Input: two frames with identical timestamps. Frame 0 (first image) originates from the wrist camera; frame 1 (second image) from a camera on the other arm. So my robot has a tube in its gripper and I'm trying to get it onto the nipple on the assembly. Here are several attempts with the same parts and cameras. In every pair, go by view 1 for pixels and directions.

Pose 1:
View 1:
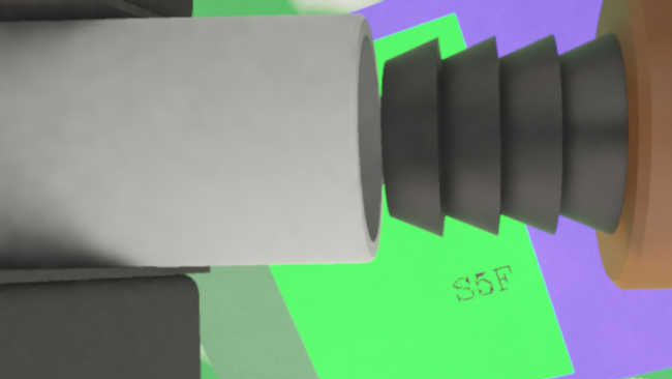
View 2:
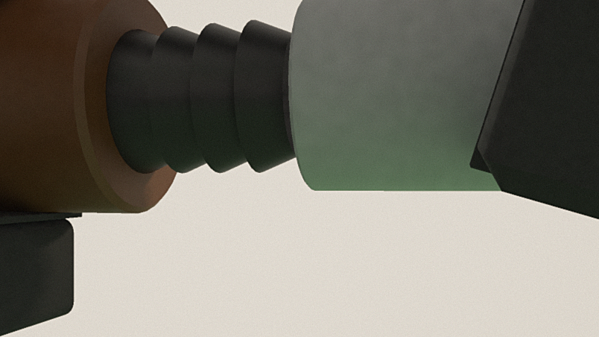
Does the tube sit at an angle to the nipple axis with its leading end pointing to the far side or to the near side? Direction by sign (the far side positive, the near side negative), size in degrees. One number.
0

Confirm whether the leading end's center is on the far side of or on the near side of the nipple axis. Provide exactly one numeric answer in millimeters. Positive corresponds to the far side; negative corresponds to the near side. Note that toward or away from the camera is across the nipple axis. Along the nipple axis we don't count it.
0

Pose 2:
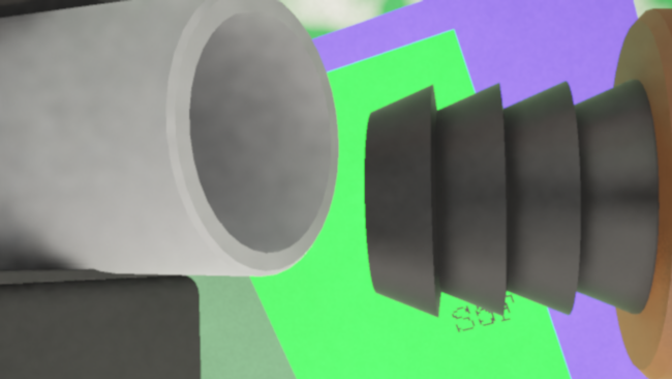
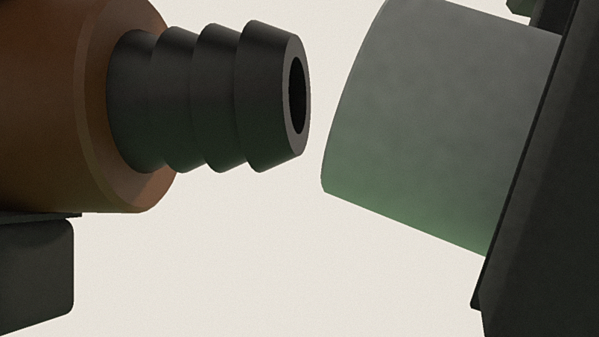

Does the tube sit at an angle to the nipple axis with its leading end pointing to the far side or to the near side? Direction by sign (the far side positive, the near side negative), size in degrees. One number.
-22

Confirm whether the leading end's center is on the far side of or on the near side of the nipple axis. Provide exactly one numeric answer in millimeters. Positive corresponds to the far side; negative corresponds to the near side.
0

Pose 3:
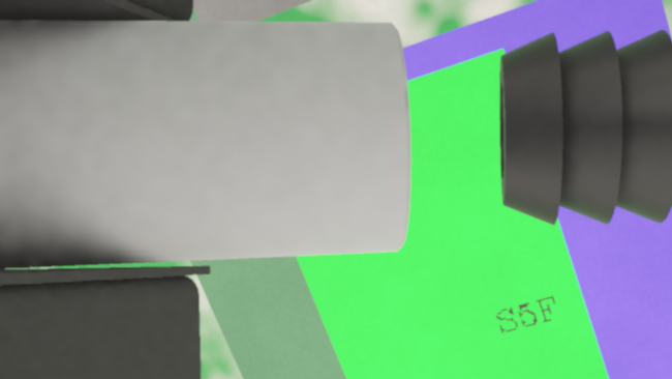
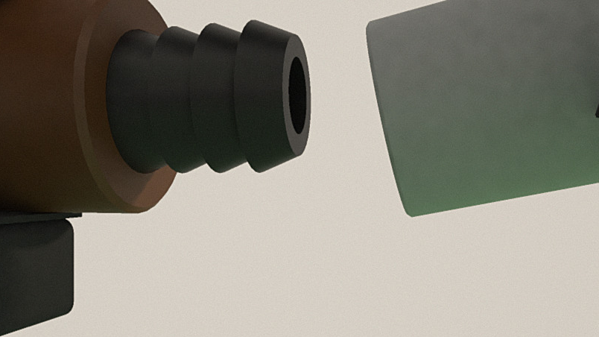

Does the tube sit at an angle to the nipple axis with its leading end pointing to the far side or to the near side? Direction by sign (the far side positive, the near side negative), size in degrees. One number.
12

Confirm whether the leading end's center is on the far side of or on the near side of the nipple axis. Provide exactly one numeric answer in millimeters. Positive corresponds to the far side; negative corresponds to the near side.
2

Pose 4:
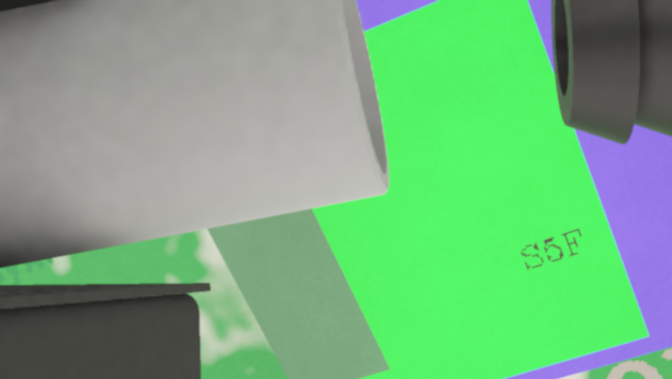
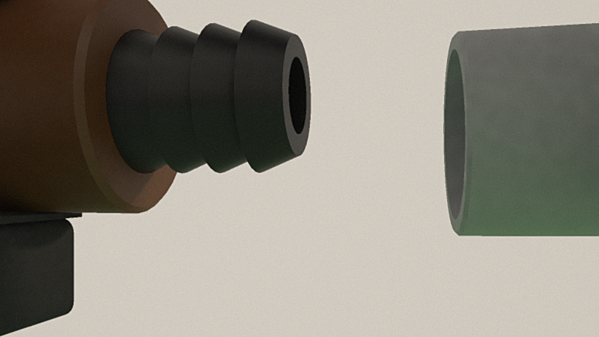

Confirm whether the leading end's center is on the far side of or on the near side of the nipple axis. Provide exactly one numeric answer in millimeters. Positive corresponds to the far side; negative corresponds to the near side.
4

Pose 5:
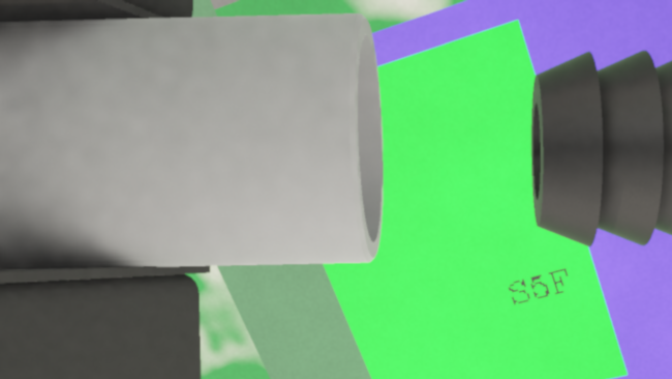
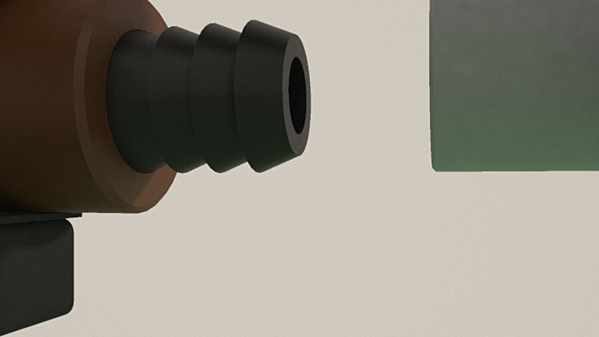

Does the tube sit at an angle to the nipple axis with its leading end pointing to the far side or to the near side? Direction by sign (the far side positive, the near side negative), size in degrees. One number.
0

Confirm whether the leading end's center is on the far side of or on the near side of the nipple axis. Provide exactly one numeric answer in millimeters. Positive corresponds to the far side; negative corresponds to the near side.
-2
